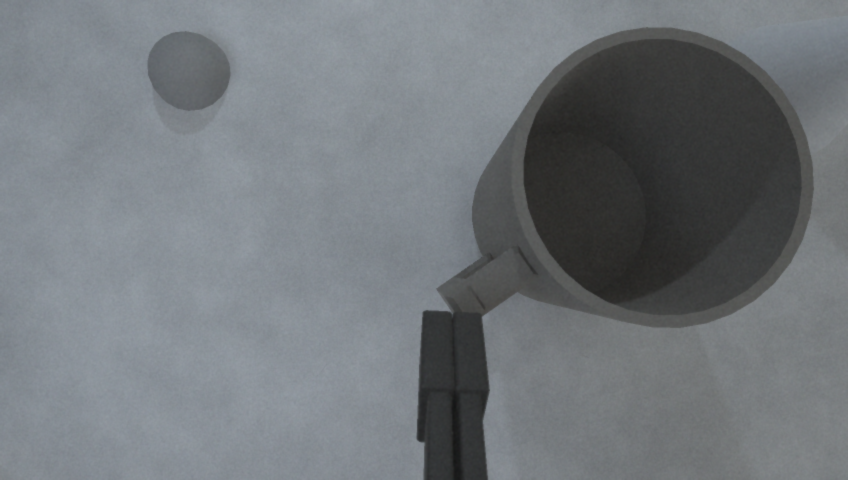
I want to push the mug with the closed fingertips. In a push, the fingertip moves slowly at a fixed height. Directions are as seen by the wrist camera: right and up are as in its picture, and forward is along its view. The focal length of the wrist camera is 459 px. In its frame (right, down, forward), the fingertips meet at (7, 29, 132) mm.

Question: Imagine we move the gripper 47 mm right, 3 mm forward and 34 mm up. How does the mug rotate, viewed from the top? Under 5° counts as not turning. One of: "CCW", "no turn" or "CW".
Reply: no turn

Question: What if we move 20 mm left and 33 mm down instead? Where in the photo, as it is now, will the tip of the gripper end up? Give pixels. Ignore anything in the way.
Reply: (378, 454)

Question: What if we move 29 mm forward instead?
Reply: (444, 322)

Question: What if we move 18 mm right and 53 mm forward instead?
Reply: (485, 311)
